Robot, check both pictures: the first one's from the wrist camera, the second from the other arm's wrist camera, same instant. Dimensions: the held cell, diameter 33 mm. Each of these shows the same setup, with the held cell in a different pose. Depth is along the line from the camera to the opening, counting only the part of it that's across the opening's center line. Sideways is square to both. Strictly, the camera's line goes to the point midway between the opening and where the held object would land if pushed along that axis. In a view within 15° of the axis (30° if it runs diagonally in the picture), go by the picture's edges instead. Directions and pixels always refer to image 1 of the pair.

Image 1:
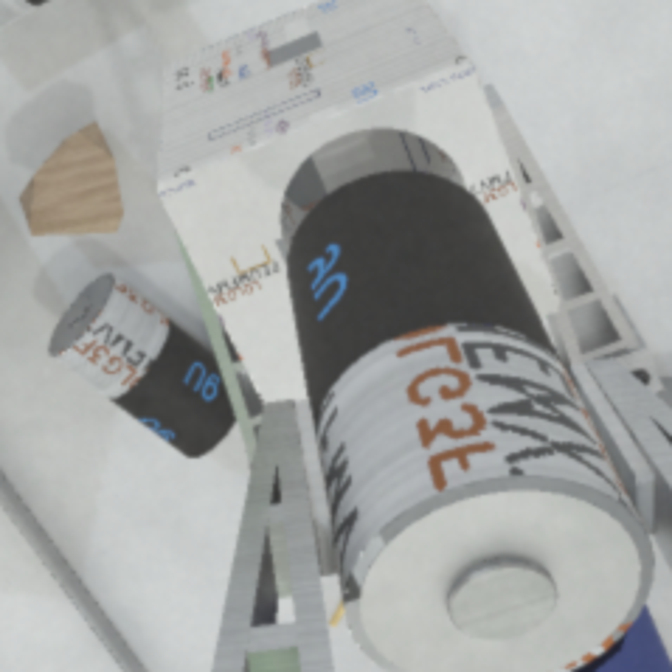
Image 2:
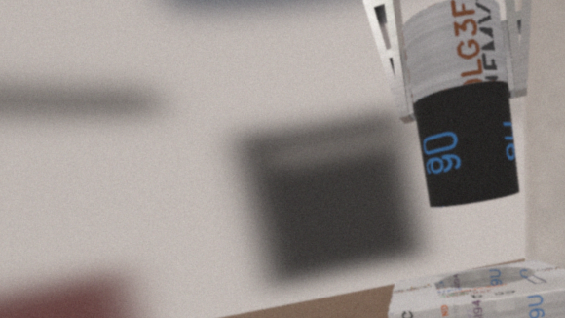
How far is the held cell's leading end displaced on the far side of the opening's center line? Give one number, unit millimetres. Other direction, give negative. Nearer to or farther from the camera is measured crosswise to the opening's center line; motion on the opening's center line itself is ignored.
-7.0

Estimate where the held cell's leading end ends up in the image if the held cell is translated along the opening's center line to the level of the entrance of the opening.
(364, 182)

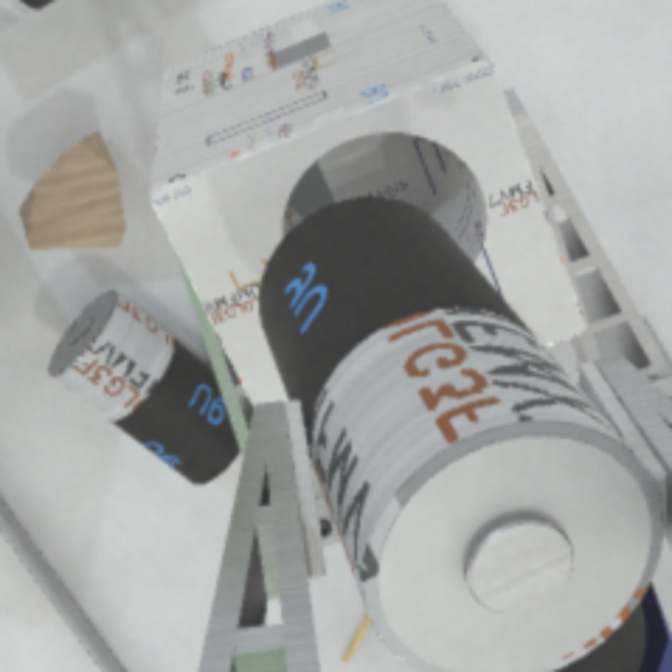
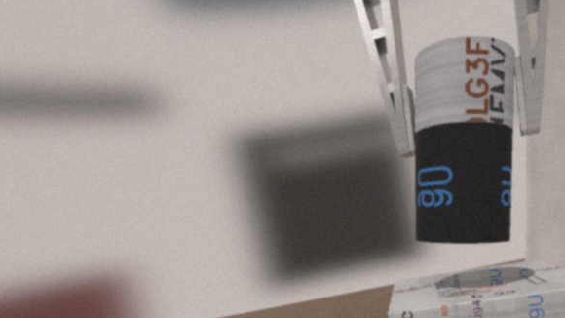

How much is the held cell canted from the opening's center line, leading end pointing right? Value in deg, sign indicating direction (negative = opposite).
-8

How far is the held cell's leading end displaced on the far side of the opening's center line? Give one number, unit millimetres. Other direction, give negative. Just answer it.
2.4

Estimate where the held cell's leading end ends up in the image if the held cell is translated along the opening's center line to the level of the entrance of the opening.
(350, 250)

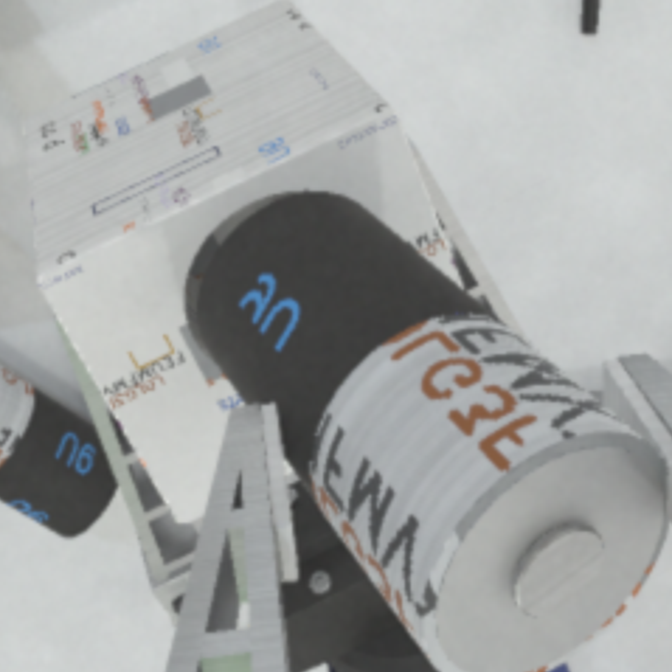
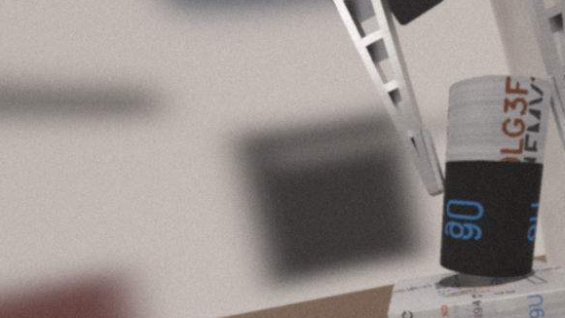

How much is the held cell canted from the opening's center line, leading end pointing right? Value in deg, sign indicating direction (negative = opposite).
-11

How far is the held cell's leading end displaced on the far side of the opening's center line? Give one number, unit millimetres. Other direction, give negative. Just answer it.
-2.1

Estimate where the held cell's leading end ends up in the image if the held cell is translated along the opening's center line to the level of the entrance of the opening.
(289, 277)

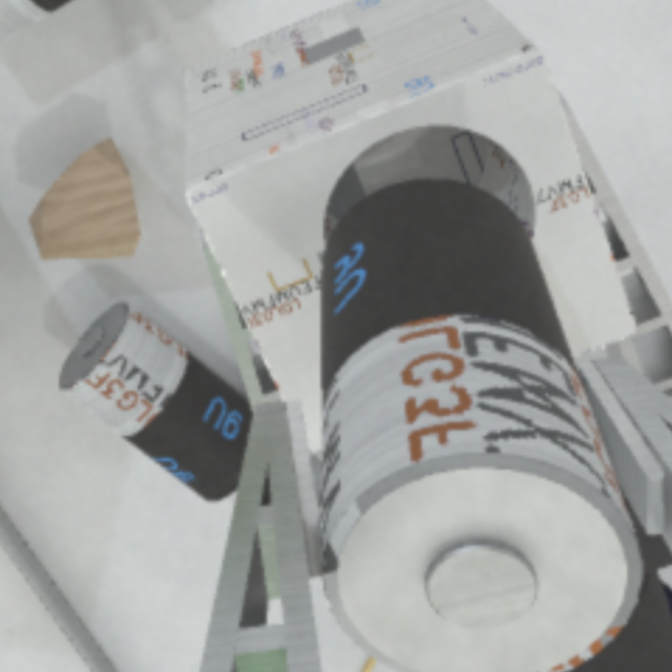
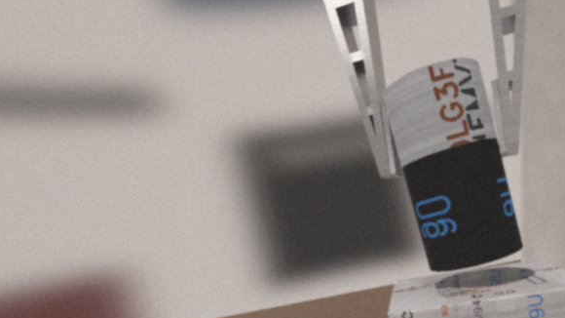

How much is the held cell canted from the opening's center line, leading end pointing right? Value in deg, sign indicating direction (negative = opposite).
7

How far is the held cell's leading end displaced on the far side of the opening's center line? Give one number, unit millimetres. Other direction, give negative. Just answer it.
3.1

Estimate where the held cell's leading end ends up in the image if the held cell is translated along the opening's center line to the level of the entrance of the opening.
(417, 248)
